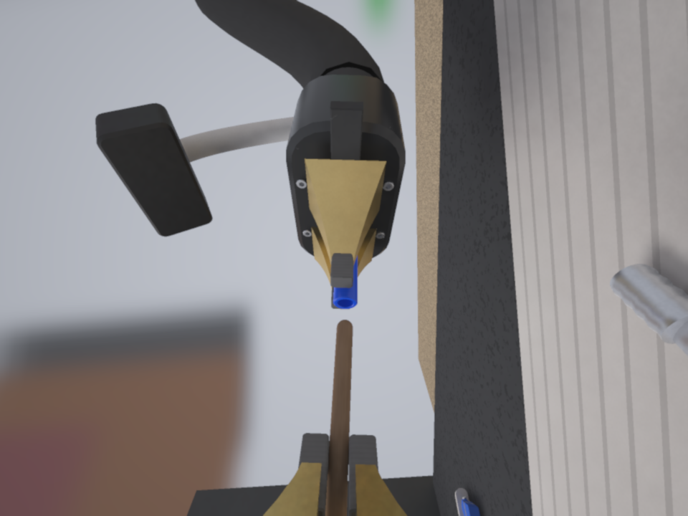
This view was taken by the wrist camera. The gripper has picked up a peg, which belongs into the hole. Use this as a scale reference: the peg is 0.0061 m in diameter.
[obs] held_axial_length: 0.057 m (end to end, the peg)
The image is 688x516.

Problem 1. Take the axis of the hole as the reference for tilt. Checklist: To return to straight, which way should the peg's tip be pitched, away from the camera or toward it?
The tip should be pitched 5° away from the camera.

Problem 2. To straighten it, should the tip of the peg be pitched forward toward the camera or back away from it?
The tip should be pitched back away from the camera.

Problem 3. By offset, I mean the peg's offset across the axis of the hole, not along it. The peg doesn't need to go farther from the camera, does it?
Yes, it does.
